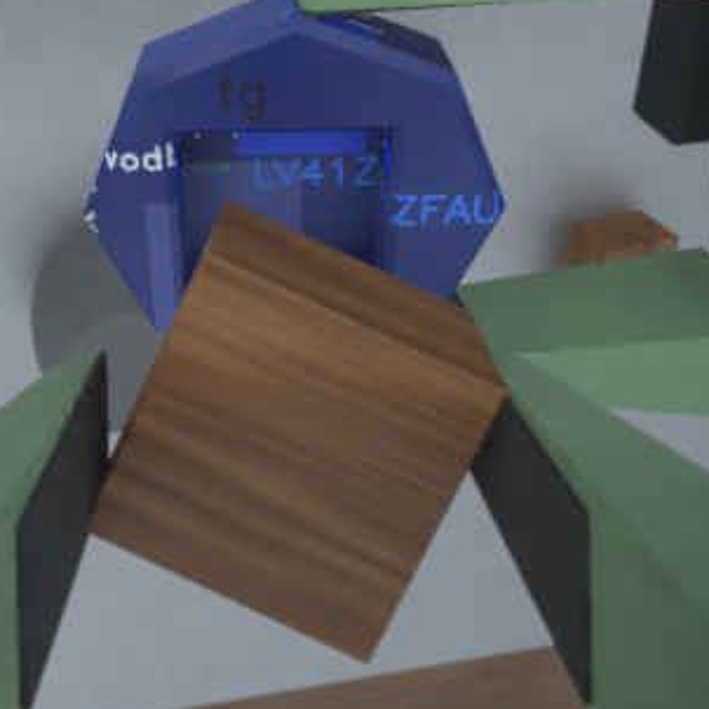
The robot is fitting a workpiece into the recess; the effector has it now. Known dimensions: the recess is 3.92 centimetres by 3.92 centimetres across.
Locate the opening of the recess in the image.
(283, 228)

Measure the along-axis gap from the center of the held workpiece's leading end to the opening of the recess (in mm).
34 mm

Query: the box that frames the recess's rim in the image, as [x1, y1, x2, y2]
[172, 134, 394, 313]

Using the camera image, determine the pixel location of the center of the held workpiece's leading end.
(293, 368)

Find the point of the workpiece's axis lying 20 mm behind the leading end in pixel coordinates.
(289, 448)

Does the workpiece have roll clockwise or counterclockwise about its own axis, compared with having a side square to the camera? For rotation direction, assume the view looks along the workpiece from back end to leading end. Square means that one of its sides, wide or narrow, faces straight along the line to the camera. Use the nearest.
Clockwise

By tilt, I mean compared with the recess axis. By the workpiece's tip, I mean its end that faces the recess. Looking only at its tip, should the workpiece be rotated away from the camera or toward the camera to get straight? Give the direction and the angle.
Toward the camera, 18.6°

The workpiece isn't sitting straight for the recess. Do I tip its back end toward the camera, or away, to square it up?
Away

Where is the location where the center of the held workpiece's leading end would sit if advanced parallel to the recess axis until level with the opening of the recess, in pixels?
(283, 229)

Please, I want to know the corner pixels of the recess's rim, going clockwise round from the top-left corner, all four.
(172, 139), (394, 134), (384, 309), (184, 313)

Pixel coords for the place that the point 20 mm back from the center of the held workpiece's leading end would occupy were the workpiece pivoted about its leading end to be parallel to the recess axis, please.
(301, 491)

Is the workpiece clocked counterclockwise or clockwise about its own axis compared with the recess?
Clockwise

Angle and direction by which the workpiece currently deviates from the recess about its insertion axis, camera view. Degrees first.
24.8° clockwise

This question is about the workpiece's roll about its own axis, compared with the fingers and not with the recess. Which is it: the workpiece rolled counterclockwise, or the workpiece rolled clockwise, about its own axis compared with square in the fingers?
Clockwise
